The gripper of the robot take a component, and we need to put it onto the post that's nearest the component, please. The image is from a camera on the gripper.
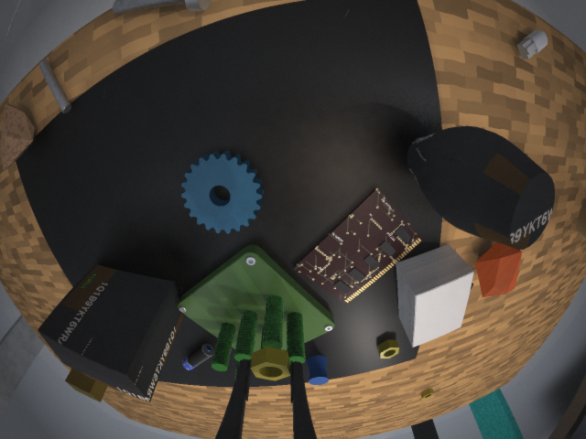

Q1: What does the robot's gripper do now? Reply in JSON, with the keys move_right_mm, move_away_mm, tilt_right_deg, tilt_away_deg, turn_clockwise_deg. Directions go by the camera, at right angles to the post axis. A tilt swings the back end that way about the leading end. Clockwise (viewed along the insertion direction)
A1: {"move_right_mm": 0.0, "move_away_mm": 0.0, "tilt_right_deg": 0, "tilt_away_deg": 0, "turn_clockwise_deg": 0}
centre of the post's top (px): (272, 346)
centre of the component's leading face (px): (271, 356)
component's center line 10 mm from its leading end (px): (270, 371)
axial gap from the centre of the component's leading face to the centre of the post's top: 7 mm
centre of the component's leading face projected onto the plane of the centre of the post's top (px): (272, 346)
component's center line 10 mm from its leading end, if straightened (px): (270, 371)
